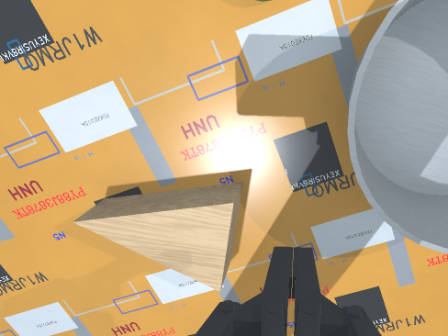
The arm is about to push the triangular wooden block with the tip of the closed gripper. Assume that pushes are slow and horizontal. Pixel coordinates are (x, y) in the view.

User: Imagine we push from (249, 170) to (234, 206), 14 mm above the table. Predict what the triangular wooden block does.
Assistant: It slides, and turns clockwise by about 15° (seen from above).
